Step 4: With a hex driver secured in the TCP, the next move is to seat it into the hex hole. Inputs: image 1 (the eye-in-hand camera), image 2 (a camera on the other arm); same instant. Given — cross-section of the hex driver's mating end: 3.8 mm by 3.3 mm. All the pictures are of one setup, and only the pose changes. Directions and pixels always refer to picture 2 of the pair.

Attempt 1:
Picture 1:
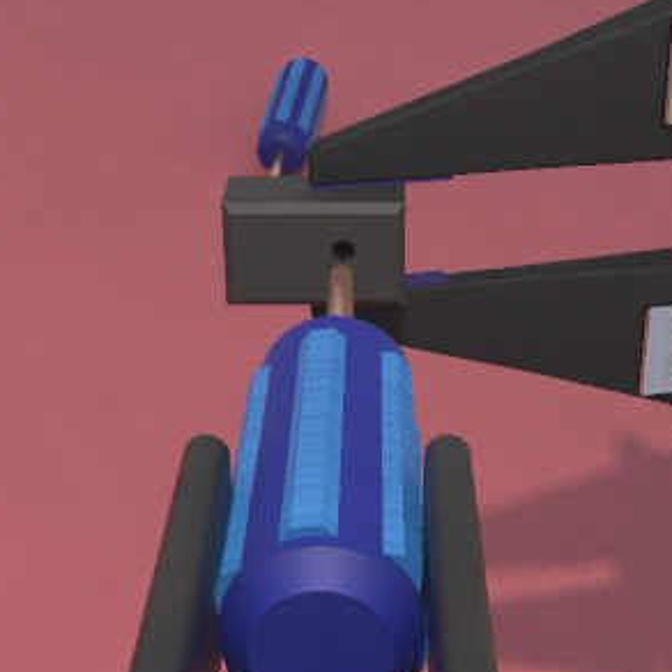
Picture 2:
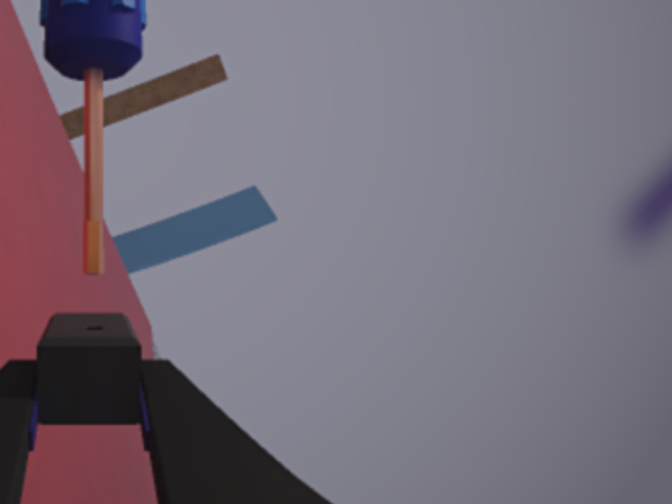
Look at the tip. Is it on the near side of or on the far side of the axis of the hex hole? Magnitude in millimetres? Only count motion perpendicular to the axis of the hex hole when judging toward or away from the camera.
0 mm

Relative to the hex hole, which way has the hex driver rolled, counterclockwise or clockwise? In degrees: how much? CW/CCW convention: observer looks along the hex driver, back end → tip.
0°
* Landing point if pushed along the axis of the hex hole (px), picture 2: (93, 327)
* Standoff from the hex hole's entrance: 10 mm

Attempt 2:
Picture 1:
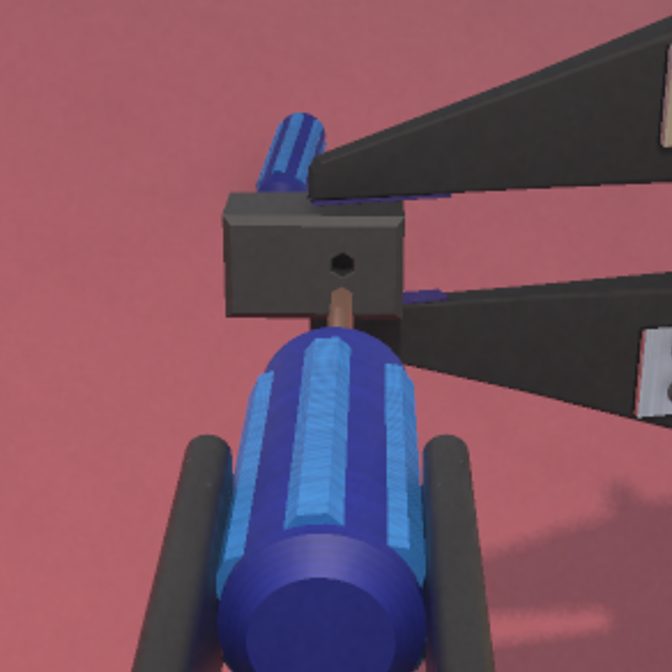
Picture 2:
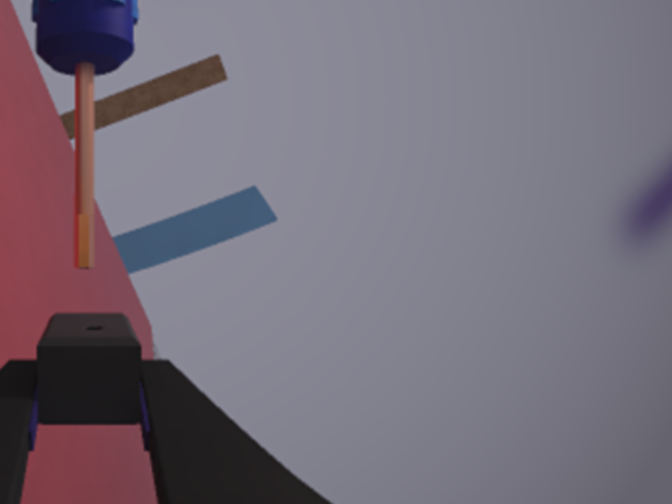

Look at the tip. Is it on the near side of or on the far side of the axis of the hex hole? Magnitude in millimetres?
0 mm

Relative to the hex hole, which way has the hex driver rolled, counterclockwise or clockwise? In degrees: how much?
3° clockwise
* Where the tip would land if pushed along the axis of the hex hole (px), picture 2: (84, 328)
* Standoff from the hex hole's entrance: 11 mm

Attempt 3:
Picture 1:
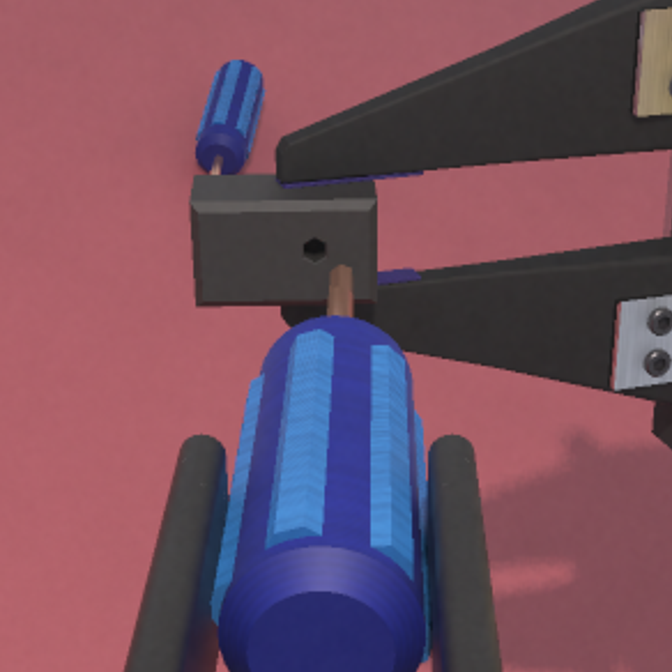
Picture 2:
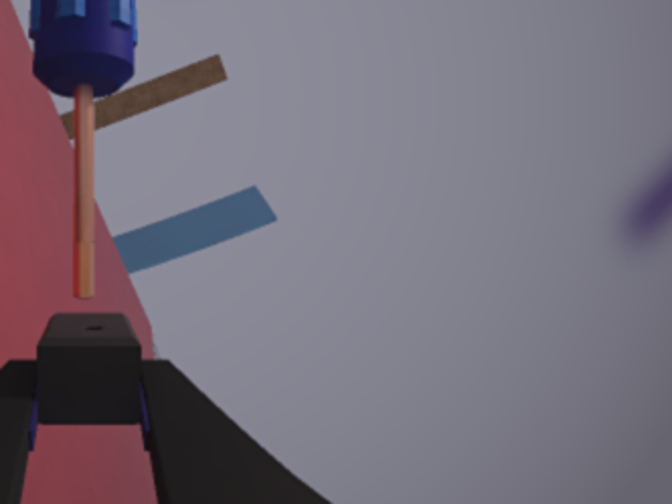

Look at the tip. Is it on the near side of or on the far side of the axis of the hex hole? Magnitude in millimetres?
4 mm to the near side

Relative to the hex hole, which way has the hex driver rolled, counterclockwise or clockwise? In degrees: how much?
8° counterclockwise
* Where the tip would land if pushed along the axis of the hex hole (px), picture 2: (83, 332)
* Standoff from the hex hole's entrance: 6 mm

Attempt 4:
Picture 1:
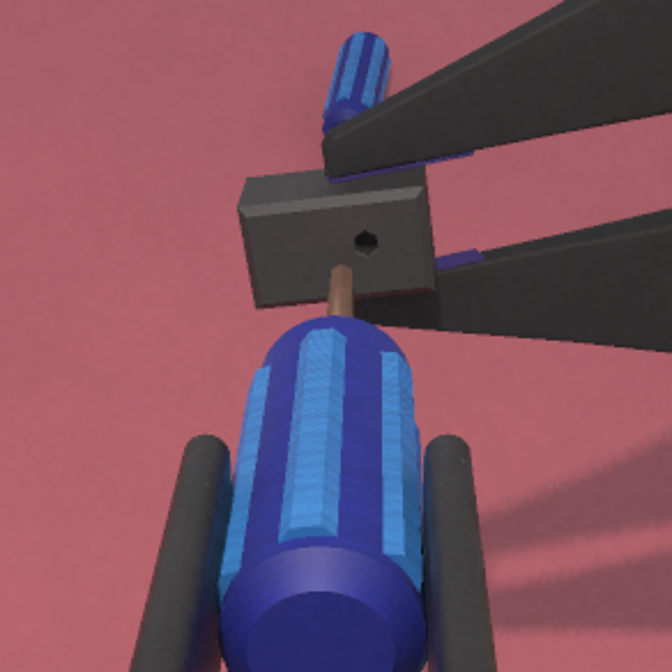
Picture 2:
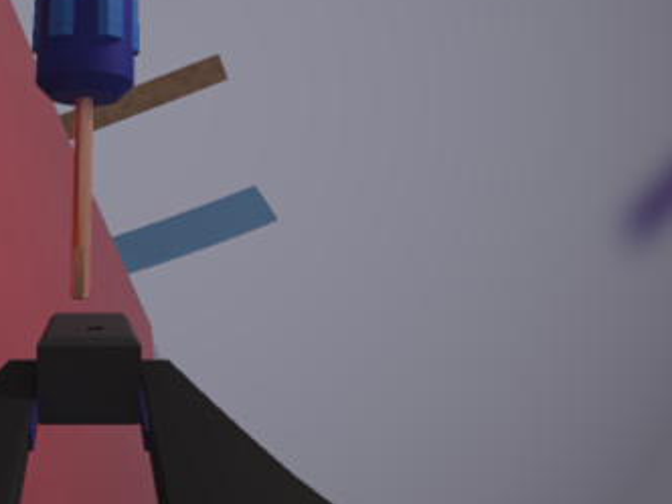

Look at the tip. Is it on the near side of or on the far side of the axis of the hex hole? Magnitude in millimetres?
4 mm to the far side

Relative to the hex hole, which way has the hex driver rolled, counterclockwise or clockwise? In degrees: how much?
7° clockwise
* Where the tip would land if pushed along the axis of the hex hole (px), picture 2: (79, 324)
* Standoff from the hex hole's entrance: 5 mm

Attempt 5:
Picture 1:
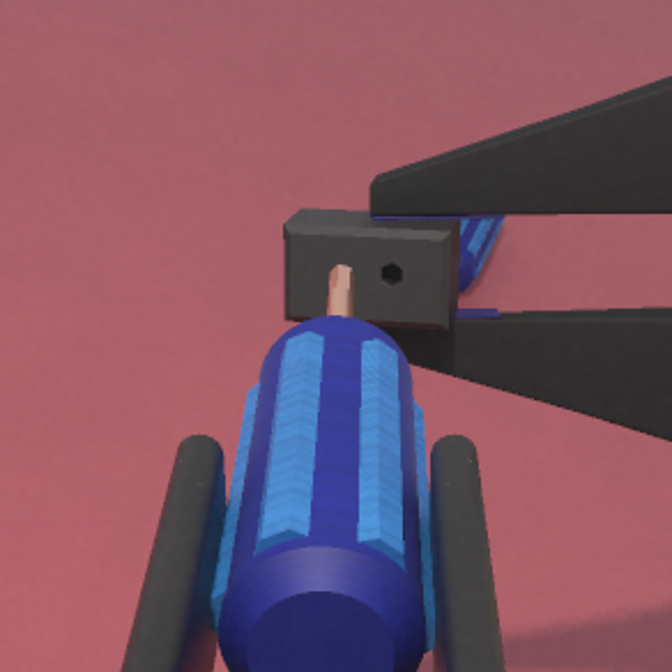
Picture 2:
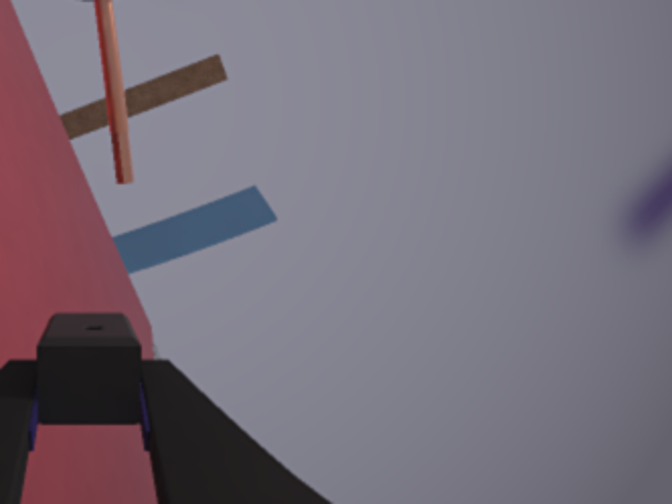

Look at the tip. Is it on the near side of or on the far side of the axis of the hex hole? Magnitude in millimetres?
4 mm to the far side

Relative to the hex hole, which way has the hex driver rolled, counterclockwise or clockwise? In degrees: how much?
16° counterclockwise
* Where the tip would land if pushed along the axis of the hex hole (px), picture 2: (126, 324)
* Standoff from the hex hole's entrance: 28 mm
